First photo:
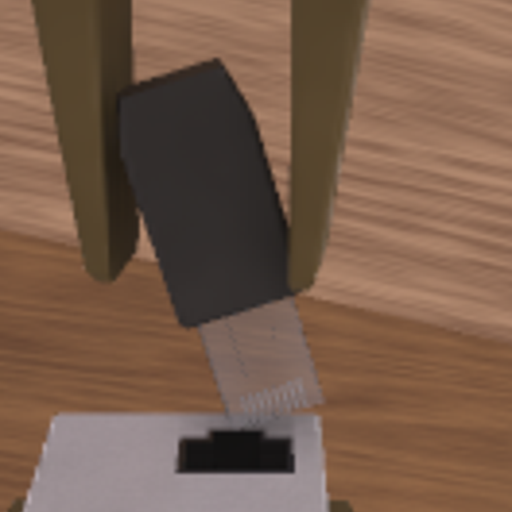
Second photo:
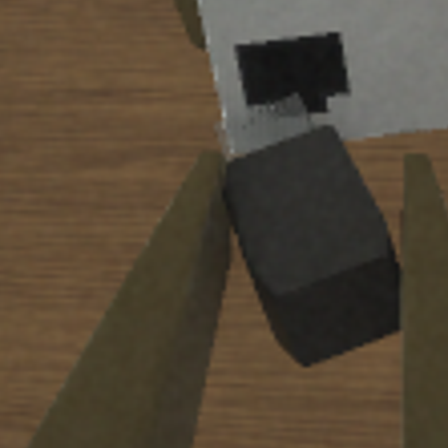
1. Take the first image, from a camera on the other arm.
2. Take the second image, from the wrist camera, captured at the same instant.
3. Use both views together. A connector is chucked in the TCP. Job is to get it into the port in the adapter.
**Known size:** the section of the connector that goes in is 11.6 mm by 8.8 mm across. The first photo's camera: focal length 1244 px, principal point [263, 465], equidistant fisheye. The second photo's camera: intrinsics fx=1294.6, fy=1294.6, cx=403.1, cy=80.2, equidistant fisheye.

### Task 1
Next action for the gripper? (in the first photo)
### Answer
Tilt the connector's back end 16.5 deg right and 2.7 deg toward the camera, pivoting on its tip. Twist it 6.5 deg clockwise, as seen from its back end. Shift the connector 4.9 mm left and 6.3 mm toward the camera. Then slide it straight in.
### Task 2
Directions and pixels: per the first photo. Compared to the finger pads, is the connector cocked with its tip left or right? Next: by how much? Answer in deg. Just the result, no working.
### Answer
16.7 deg right
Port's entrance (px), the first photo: [235, 454]
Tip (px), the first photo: [275, 407]
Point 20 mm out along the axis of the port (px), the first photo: [233, 299]
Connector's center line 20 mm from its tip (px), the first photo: [227, 258]
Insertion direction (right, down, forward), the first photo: [0.00, 0.88, 0.48]
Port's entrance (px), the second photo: [292, 69]
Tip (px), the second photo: [262, 128]
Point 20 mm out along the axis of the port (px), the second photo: [279, 142]
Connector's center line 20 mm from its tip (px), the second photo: [295, 204]
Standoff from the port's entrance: 3.2 mm
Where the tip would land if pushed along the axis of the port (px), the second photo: [265, 117]
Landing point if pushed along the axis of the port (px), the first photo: [275, 430]
